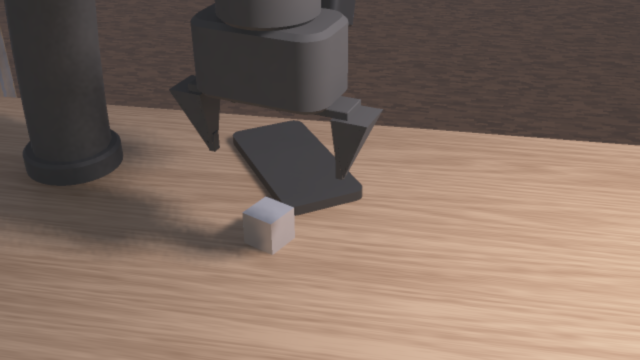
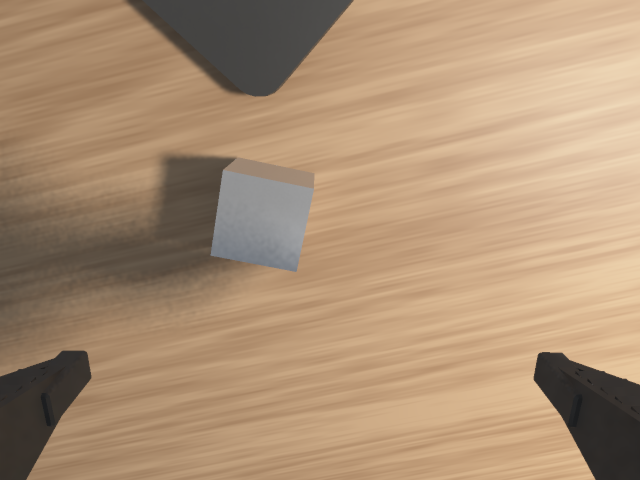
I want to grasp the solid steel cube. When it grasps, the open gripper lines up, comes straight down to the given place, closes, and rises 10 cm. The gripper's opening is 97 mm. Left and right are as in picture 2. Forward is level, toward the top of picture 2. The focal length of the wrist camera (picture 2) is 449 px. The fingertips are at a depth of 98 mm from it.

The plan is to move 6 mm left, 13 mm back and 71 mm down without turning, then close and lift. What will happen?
The fingers miss it, and close on air.

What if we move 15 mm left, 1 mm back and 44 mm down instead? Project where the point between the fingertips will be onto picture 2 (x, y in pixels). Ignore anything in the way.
(265, 286)

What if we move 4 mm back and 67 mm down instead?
(314, 266)

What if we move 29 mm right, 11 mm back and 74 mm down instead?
(389, 277)

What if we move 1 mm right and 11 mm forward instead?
(317, 322)

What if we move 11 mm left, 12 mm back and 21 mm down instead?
(273, 358)

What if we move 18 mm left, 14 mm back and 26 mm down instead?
(251, 356)

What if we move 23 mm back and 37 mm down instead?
(314, 362)
